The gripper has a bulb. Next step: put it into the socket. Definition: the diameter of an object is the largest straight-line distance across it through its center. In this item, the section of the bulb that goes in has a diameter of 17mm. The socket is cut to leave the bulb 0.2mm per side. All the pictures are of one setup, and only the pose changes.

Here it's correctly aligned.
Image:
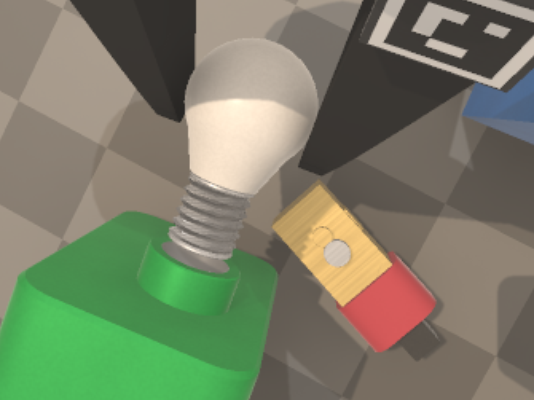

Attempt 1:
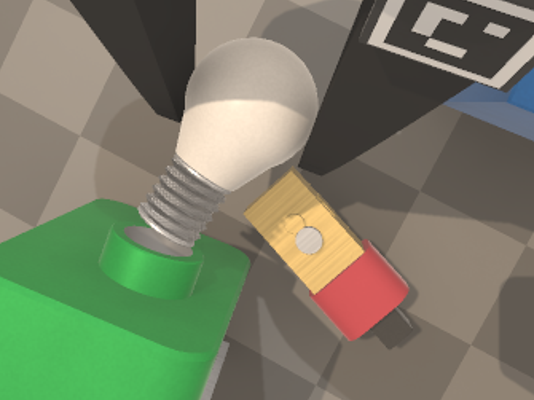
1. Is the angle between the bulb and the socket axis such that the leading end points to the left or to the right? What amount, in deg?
15° left
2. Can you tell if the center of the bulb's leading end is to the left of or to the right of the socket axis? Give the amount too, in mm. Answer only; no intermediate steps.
0.4 mm right
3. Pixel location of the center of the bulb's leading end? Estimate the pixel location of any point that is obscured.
(165, 227)
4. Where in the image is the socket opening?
(158, 240)
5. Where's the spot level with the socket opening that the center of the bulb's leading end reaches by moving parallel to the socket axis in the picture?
(160, 239)
